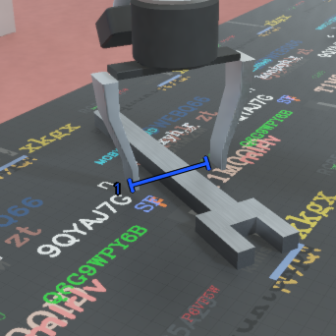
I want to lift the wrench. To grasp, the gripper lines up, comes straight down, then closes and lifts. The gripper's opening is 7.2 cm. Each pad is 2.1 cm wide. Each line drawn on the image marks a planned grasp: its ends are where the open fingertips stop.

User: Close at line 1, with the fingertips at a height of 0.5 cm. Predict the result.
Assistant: It's held firmly, and lifts cleanly.
